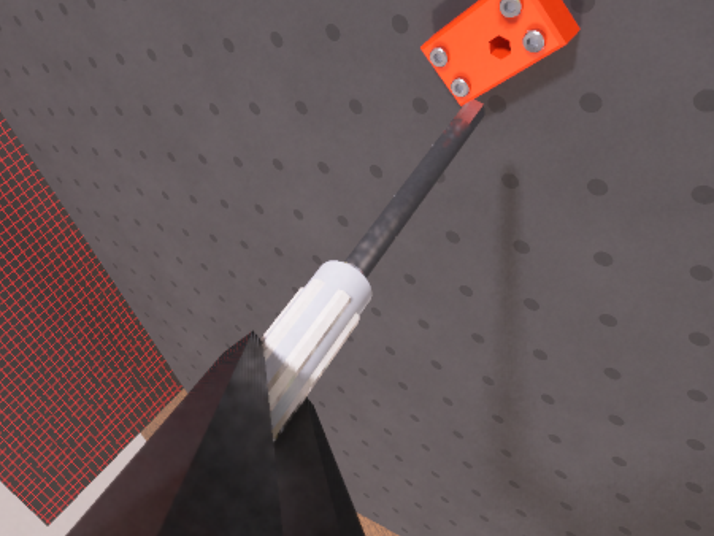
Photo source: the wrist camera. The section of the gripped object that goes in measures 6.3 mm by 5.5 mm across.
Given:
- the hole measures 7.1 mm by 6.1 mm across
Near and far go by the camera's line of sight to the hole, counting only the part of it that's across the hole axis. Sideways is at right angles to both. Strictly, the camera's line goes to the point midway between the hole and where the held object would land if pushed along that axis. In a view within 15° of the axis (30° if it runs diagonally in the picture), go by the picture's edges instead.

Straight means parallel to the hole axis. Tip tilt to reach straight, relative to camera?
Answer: 6° toward the camera.
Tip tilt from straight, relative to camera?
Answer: 6° away from the camera.
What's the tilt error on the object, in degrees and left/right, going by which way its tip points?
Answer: 5° left
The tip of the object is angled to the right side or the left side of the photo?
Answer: It is angled to the left side.
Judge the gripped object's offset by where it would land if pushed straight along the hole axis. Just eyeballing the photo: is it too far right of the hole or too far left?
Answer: It's too far right.
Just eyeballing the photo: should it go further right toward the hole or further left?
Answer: It should go further left.
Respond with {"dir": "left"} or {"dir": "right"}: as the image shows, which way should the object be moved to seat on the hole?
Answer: {"dir": "left"}
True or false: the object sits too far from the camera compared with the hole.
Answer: True
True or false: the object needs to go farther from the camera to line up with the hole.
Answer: False
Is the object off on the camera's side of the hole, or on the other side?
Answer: the other side
